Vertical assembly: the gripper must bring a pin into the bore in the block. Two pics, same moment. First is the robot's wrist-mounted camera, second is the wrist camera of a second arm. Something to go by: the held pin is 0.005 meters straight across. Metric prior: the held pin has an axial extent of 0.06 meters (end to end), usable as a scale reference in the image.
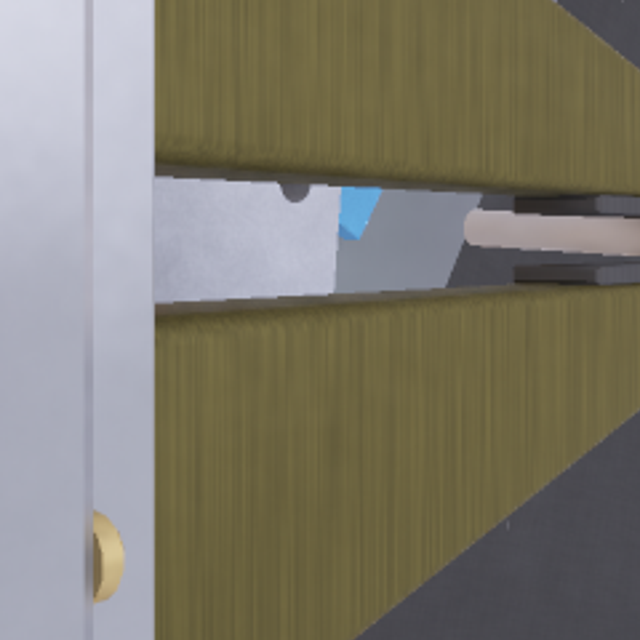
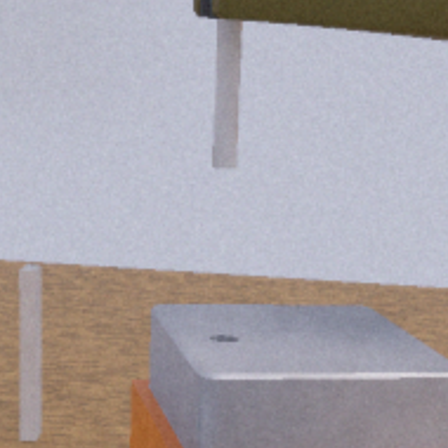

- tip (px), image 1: [474, 227]
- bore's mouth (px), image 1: [295, 182]
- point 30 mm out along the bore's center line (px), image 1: [452, 181]
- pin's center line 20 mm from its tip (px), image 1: [596, 234]
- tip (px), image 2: [224, 167]
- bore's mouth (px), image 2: [224, 338]
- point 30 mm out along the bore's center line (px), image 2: [231, 193]
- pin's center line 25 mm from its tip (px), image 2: [229, 39]
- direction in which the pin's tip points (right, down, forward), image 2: [-0.05, 0.96, 0.27]
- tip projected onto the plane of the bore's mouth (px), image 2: [216, 331]
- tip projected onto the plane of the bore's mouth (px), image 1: [293, 224]

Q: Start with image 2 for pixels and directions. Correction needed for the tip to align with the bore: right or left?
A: right

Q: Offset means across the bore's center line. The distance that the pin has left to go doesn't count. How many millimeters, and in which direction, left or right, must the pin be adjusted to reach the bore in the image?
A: 1.6 mm, right

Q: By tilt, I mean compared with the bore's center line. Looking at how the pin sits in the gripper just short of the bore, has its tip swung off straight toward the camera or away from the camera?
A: Its tip has swung 2° toward the camera.

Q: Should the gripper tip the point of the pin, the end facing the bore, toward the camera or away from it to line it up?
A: Away from it

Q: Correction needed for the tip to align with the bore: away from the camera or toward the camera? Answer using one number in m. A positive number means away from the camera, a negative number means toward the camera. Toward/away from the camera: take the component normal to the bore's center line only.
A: -0.0062

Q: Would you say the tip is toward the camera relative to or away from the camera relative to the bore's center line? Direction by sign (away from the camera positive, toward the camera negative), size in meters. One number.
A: 0.0062

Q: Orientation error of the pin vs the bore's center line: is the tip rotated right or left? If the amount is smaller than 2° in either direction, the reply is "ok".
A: ok

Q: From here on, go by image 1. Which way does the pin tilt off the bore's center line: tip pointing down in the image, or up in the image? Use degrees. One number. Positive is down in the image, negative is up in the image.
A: -2
